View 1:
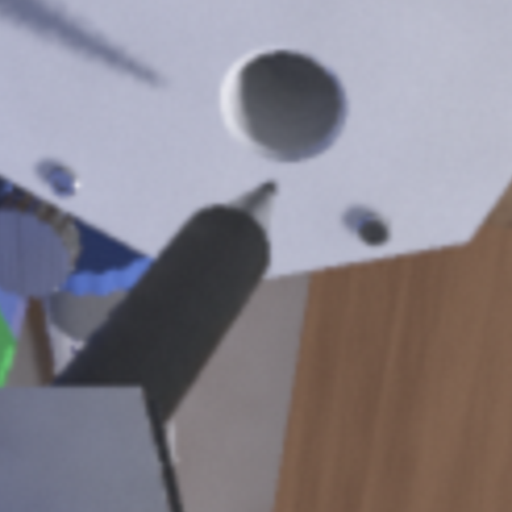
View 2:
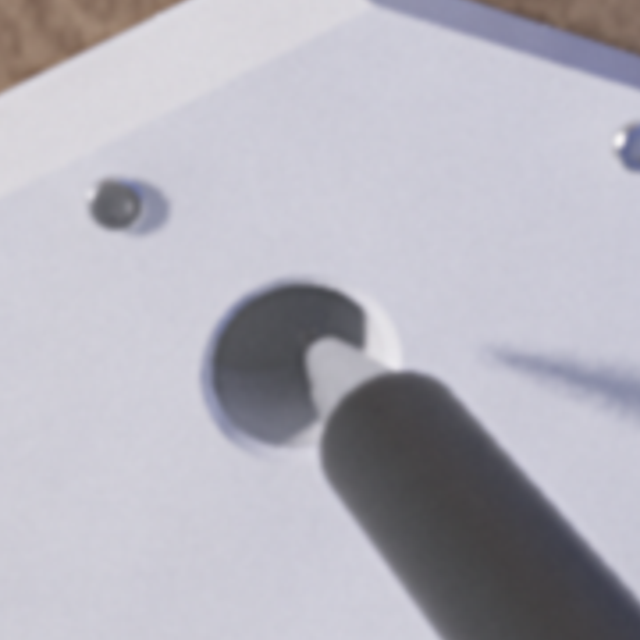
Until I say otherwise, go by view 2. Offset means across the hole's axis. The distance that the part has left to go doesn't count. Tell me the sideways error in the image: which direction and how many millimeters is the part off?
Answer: Left, 1 mm

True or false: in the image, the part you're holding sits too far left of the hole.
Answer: True

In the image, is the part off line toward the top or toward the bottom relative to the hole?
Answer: Toward the top

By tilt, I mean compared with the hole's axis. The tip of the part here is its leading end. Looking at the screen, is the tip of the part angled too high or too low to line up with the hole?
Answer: Too high

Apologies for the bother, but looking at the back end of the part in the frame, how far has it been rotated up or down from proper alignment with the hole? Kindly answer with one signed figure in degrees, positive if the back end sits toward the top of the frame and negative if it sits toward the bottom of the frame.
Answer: -4.7°

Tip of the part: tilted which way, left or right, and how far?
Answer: 5.5° to the left
